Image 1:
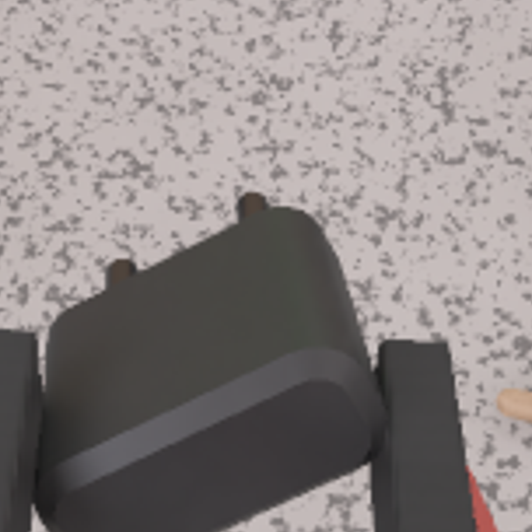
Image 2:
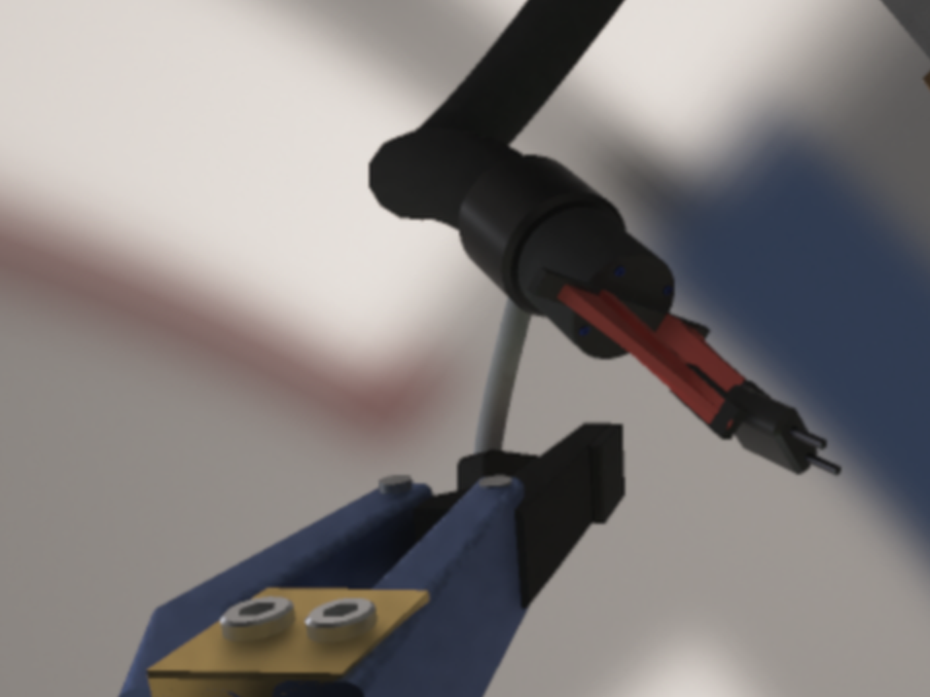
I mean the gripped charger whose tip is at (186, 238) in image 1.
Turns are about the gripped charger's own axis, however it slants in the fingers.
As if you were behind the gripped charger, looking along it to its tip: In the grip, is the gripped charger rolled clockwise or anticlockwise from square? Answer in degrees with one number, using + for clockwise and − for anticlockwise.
-29
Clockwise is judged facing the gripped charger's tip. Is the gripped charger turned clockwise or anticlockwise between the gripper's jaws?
clockwise
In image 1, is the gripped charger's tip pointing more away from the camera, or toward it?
away
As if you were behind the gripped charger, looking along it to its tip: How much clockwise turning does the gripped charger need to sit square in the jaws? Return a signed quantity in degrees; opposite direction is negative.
29
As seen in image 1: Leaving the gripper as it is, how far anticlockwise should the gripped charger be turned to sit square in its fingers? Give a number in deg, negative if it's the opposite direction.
-29
